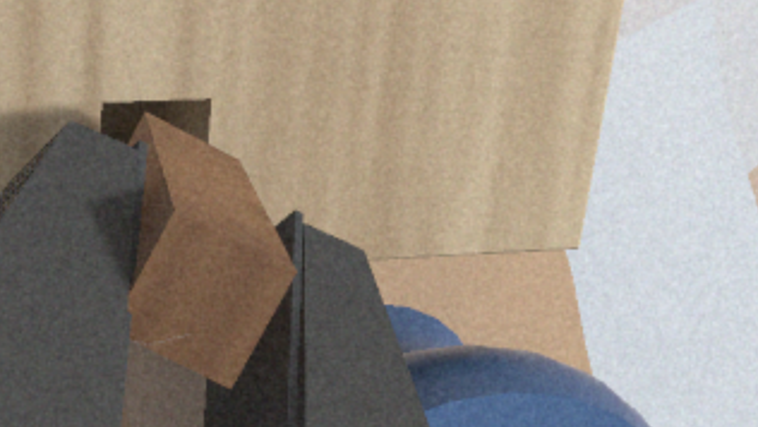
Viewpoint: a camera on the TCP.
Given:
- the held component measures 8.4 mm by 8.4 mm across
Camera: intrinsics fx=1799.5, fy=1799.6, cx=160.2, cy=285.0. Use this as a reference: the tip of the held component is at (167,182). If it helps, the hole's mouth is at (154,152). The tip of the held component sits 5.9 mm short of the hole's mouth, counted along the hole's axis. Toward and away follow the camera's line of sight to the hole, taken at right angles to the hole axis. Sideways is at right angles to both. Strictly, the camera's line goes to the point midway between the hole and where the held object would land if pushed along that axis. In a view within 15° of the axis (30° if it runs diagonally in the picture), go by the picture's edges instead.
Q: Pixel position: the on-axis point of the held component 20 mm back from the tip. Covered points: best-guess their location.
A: (186,245)

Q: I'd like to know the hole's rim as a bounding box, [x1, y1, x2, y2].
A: [97, 98, 211, 205]

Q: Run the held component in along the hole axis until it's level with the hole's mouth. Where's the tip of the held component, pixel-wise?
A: (151,152)

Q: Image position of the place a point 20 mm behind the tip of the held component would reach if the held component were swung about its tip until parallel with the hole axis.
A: (232,302)

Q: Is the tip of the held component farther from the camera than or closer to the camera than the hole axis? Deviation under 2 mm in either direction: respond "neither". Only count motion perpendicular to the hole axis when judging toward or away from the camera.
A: neither

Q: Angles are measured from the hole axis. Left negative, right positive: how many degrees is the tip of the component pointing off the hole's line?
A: 3°

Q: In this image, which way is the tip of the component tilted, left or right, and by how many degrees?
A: Right, 3 degrees

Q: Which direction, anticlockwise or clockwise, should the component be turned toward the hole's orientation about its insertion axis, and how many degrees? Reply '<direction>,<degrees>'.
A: anticlockwise,26

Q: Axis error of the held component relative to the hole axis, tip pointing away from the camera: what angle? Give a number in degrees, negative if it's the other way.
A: 15

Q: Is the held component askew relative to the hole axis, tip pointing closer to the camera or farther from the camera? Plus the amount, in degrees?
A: 15° farther
